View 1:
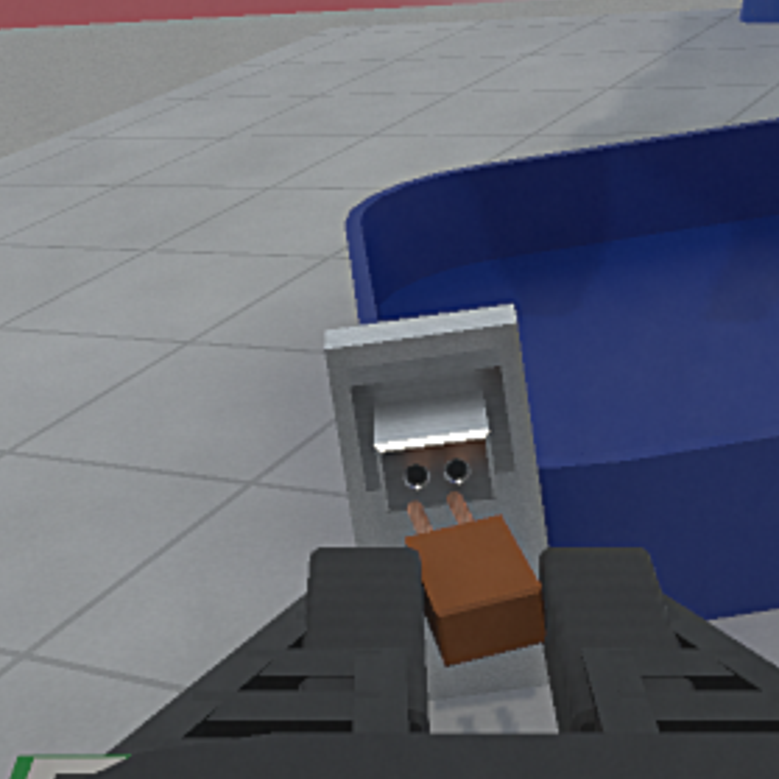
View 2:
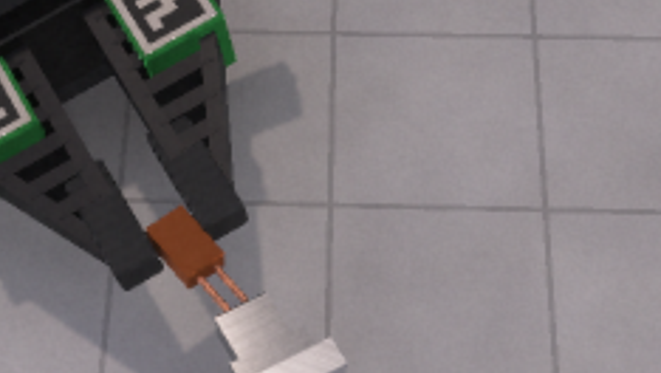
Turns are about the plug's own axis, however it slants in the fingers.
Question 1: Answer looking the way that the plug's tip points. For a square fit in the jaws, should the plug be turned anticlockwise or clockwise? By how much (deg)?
10° clockwise

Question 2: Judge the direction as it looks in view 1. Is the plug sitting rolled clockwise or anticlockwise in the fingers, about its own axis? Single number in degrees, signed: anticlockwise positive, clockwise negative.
10
